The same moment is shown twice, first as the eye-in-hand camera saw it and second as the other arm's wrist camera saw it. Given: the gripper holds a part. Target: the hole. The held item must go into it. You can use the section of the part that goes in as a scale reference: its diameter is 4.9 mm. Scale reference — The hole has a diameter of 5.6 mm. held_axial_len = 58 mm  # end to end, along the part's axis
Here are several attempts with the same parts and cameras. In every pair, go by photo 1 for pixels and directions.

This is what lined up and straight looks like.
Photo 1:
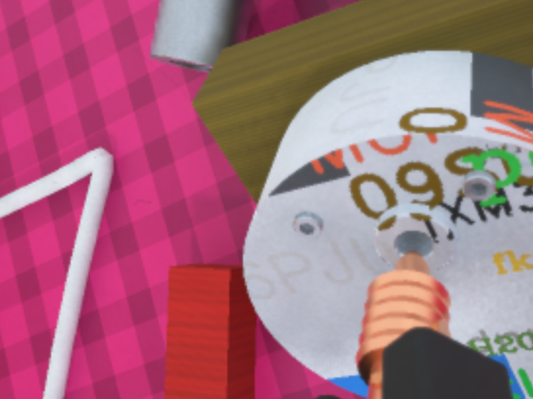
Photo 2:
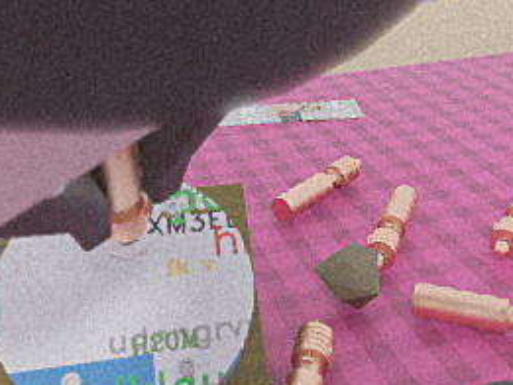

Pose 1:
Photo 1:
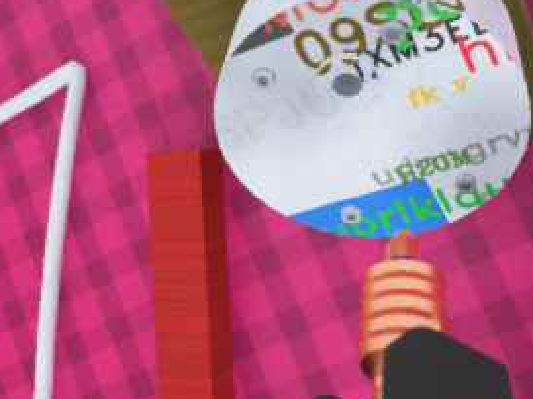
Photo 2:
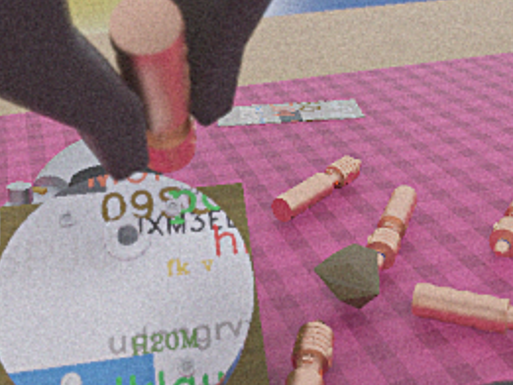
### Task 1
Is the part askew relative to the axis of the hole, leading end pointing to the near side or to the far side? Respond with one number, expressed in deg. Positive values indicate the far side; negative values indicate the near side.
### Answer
-5.2
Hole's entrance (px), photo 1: (347, 86)
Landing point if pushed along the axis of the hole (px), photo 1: (403, 64)
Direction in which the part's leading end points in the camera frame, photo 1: [0.08, -0.72, 0.69]
